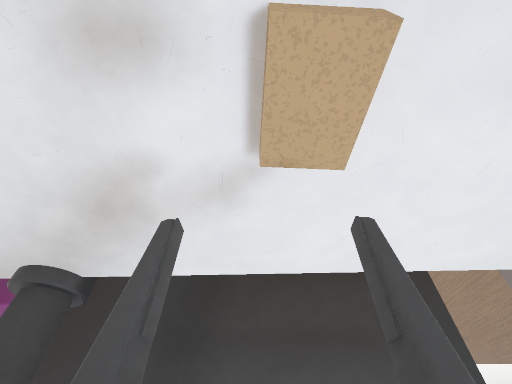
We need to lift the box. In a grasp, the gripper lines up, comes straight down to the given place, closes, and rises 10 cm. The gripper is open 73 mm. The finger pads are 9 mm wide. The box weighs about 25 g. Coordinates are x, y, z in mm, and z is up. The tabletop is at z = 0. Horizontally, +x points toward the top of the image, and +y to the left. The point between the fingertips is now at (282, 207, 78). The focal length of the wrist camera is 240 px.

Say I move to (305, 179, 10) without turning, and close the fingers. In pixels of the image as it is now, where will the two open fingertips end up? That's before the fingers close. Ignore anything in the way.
(250, 103) and (381, 99)

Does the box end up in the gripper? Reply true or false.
true
